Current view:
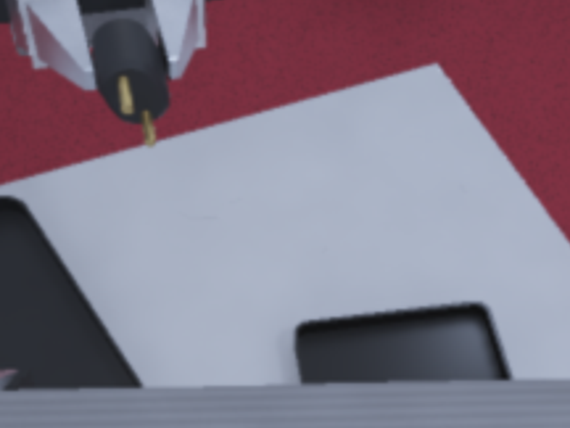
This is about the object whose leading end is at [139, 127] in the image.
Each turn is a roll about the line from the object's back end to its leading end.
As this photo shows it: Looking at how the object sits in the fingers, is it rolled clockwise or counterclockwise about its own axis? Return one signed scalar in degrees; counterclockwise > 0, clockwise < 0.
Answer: 22.1
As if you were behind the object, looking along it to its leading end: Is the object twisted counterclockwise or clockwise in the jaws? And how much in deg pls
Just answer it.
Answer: Clockwise, 22.1°
